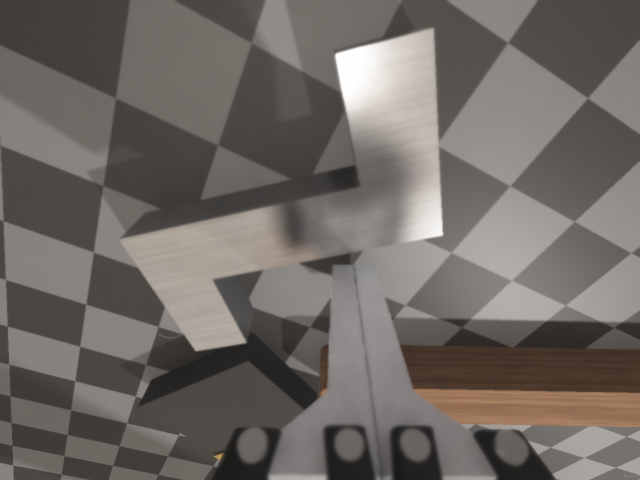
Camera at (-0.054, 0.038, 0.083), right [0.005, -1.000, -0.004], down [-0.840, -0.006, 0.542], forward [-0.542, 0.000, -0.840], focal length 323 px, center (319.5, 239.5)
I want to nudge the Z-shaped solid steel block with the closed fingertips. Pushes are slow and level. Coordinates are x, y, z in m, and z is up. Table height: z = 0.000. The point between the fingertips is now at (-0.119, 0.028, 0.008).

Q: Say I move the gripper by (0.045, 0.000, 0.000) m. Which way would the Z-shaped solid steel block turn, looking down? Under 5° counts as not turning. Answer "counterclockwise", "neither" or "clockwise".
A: counterclockwise

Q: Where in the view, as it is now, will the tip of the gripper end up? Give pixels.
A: (363, 137)
